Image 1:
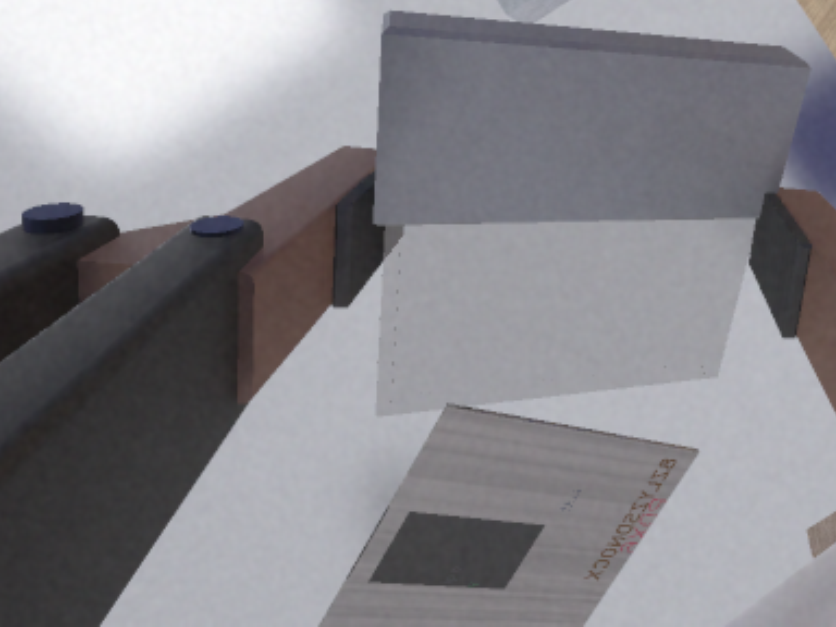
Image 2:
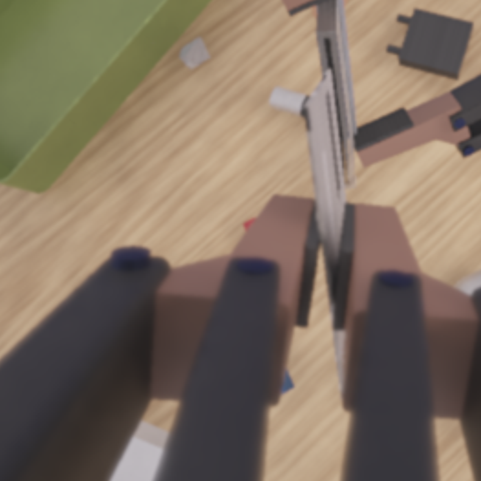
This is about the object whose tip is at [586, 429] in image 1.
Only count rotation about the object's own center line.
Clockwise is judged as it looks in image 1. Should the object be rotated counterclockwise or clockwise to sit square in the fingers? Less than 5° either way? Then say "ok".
counterclockwise

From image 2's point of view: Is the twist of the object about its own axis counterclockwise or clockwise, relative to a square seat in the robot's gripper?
counterclockwise

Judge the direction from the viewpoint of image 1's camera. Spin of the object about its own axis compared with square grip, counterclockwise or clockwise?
clockwise
